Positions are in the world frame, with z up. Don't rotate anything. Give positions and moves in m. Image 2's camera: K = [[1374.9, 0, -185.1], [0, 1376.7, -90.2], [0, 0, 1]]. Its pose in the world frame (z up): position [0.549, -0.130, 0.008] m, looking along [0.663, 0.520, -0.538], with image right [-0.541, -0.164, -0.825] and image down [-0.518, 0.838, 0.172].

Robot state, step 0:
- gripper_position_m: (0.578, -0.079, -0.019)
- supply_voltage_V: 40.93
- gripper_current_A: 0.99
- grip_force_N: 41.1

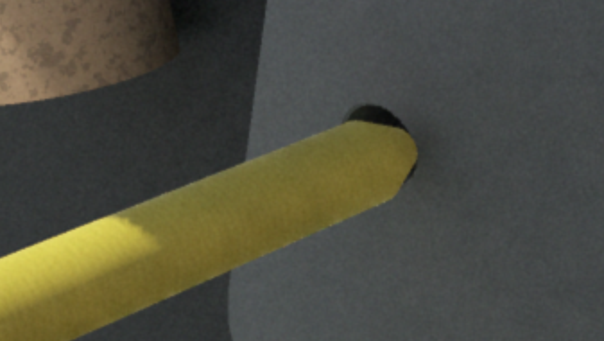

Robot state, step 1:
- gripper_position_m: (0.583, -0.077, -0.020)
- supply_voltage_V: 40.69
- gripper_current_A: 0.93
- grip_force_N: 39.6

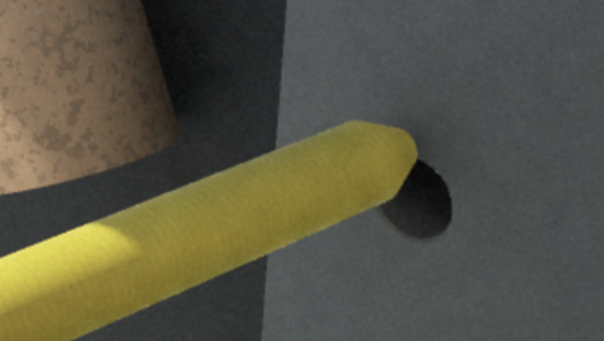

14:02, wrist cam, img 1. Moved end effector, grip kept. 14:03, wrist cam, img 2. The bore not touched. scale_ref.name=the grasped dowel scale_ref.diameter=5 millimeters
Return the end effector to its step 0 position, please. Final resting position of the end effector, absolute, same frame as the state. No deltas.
(0.578, -0.079, -0.019)
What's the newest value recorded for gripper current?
0.93 A
